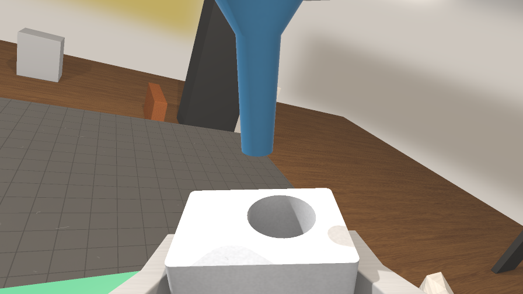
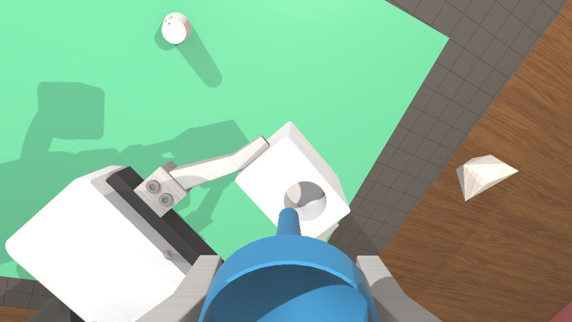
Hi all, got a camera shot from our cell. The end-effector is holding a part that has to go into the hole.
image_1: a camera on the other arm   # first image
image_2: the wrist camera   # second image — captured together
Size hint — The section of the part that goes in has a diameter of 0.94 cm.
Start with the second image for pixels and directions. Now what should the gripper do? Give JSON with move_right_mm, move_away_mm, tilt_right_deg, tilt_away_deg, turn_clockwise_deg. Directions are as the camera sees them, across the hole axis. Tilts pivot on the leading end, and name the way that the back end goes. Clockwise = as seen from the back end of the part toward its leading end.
{"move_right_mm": 6.7, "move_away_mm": 2.6, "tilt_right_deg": -2, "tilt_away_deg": -1, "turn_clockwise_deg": 0}
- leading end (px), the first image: (257, 150)
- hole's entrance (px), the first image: (281, 214)
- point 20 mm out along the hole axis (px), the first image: (282, 150)
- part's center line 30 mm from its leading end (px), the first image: (258, 13)
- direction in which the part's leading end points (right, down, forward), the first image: [-0.01, 0.92, 0.39]
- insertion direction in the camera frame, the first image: [0.02, 0.91, 0.41]
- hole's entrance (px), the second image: (305, 201)
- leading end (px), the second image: (288, 216)
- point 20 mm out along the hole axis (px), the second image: (305, 221)
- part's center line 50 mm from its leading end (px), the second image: (288, 310)
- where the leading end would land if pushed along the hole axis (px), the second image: (290, 195)
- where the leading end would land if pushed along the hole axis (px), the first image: (258, 222)
